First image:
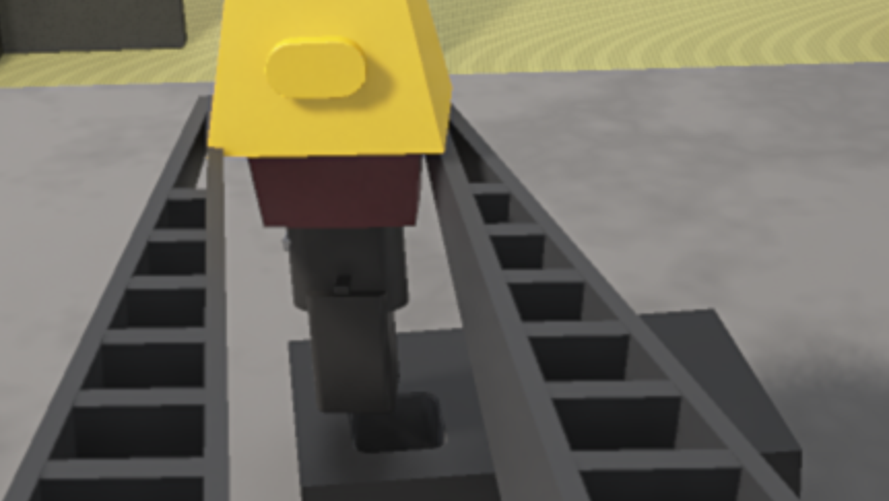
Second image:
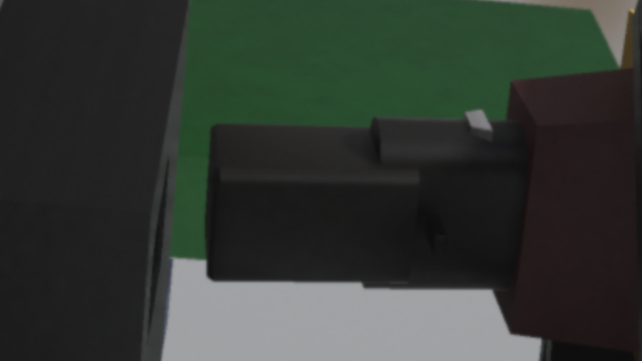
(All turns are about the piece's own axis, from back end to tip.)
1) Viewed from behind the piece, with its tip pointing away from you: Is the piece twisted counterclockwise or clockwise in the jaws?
clockwise
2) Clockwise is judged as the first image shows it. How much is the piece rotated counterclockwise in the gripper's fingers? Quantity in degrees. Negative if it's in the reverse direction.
-12
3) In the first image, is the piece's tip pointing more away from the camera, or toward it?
away
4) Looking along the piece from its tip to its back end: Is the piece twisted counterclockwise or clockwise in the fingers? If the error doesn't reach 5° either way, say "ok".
counterclockwise
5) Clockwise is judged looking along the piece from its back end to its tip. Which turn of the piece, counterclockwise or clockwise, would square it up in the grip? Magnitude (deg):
counterclockwise, 12°
